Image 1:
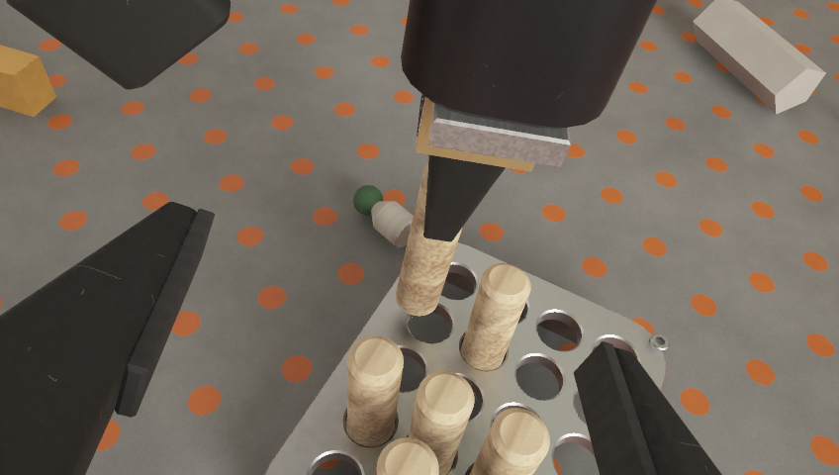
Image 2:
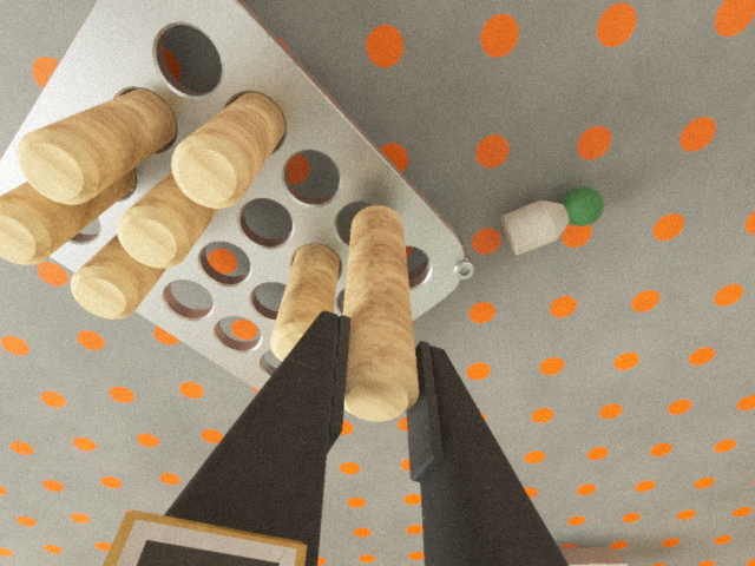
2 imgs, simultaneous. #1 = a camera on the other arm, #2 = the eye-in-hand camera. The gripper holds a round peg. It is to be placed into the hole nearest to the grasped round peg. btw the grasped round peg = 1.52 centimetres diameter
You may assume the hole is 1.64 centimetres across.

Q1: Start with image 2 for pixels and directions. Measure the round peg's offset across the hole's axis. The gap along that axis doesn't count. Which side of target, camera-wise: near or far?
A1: Near.

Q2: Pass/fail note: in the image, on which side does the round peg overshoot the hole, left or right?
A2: Right

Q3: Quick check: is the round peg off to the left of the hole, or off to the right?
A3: It's off to the right.

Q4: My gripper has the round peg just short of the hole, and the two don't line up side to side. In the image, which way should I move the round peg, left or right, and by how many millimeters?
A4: Left, 4.8 mm

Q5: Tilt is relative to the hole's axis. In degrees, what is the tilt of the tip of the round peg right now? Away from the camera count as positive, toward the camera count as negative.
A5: -4°

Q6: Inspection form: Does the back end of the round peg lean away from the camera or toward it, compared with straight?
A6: The back end leans 4° away from the camera.
